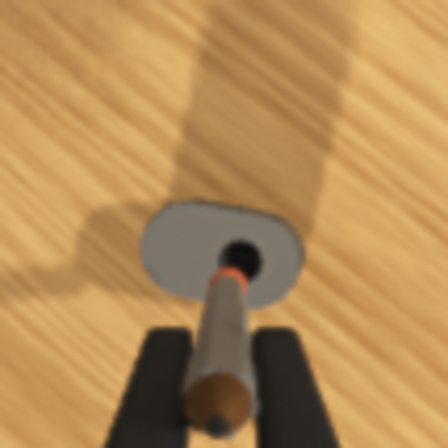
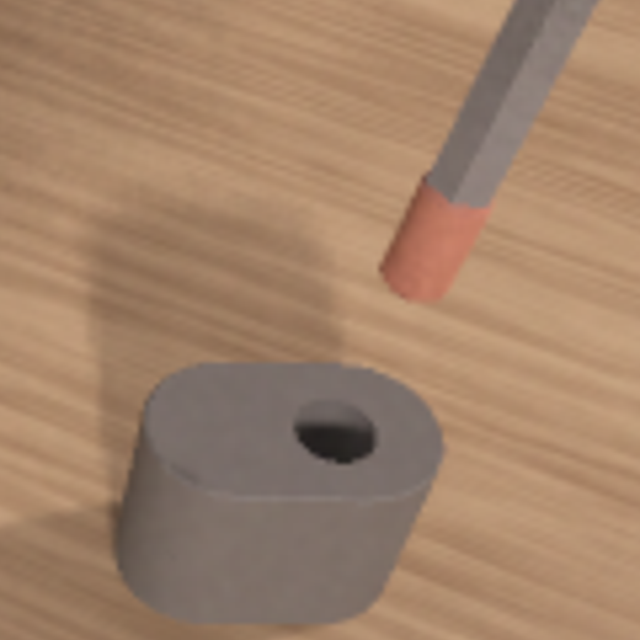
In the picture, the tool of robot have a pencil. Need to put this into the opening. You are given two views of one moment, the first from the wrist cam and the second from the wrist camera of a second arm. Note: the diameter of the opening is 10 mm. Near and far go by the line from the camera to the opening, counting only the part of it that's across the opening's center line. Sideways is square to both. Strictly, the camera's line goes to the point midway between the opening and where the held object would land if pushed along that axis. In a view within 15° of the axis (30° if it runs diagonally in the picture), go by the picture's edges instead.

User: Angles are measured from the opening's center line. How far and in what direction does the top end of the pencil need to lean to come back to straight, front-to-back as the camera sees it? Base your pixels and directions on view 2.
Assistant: 3° toward the camera
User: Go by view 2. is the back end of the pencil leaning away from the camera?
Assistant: yes
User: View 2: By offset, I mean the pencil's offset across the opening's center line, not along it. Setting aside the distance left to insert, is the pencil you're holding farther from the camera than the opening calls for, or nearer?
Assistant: Nearer
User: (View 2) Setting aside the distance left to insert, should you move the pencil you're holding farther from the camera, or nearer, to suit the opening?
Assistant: Farther
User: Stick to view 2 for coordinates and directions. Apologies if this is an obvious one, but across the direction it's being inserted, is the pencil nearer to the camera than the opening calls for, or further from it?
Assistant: nearer
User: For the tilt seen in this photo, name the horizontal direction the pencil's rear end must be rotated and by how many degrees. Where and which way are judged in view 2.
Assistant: Left, 5°
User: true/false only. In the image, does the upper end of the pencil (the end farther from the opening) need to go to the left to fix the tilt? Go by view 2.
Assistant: true
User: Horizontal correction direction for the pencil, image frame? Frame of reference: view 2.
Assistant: left
